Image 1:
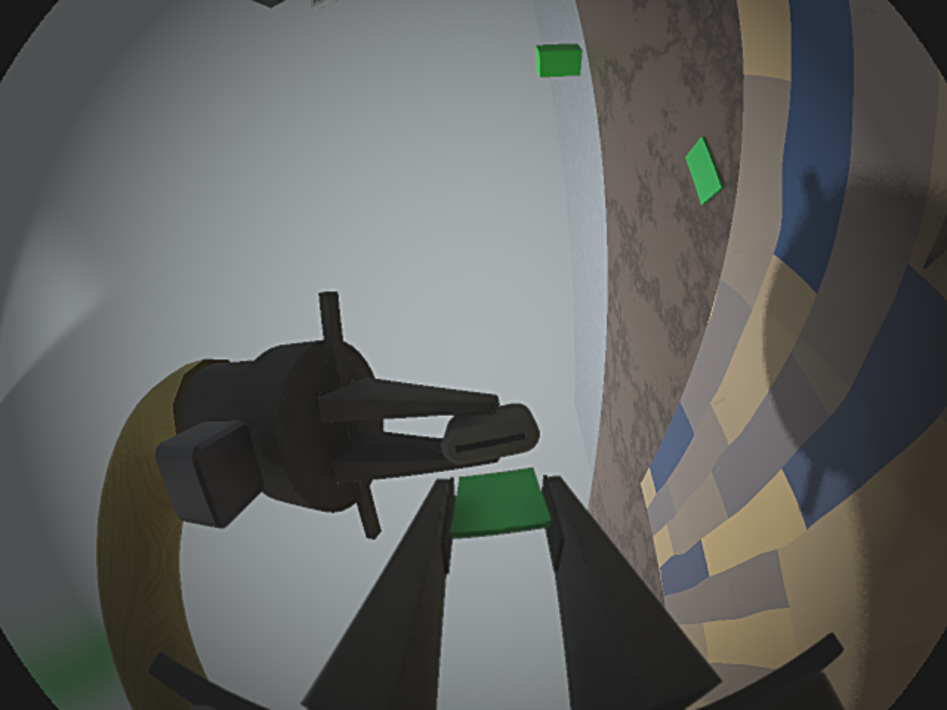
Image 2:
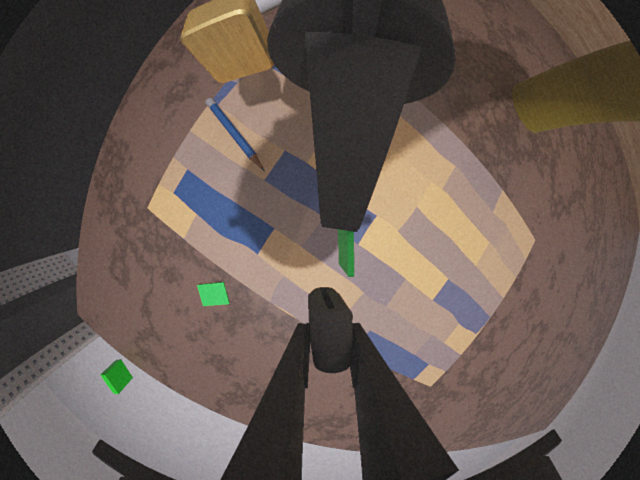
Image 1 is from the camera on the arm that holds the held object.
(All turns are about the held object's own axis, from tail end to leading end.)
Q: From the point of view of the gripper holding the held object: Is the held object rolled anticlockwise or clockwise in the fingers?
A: Anticlockwise
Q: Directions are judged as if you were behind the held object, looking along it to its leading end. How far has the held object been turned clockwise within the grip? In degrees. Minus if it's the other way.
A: -7
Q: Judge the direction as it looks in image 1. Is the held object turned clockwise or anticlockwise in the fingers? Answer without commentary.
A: Anticlockwise
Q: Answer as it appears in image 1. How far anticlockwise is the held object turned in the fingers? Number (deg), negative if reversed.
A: 7
